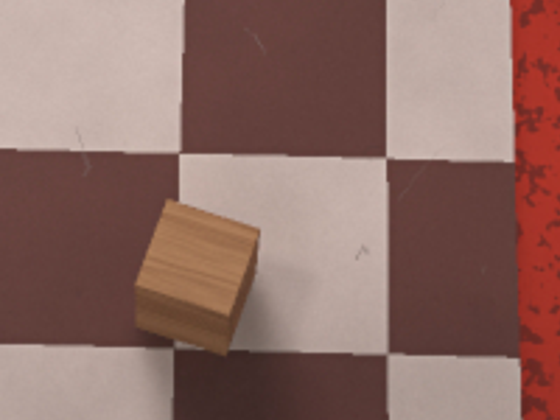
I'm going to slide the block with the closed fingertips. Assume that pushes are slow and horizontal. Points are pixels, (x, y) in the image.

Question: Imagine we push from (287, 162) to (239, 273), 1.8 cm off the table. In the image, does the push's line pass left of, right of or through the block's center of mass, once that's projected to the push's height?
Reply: Right of it

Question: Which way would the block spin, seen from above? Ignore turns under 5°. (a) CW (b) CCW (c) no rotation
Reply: a
